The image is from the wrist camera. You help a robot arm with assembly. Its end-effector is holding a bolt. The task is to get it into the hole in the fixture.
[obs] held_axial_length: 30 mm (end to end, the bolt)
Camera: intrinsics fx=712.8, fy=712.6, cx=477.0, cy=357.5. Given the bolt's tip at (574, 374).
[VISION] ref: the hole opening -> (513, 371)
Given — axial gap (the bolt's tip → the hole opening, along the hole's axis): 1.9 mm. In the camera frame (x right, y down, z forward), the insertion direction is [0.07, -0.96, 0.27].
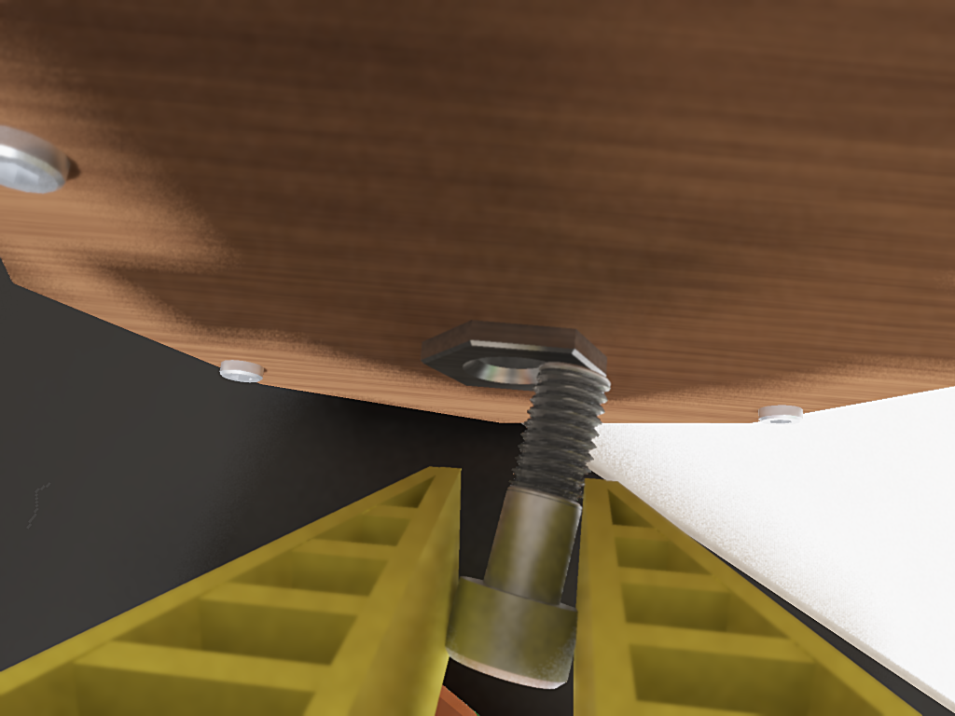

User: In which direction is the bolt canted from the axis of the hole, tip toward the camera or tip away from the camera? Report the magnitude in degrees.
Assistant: toward, 1°
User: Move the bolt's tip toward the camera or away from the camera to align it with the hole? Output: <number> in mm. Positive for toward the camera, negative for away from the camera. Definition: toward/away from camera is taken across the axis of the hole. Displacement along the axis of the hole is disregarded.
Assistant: -7
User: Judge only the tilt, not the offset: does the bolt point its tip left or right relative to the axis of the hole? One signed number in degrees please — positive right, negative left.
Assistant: +11
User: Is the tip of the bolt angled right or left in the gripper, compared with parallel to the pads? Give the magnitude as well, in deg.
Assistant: right, 10°
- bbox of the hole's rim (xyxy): [475, 360, 551, 380]
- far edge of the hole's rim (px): (514, 380)
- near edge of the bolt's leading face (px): (576, 364)
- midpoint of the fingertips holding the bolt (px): (518, 553)
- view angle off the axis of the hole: 75°
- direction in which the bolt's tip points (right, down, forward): [0.26, -0.93, 0.24]
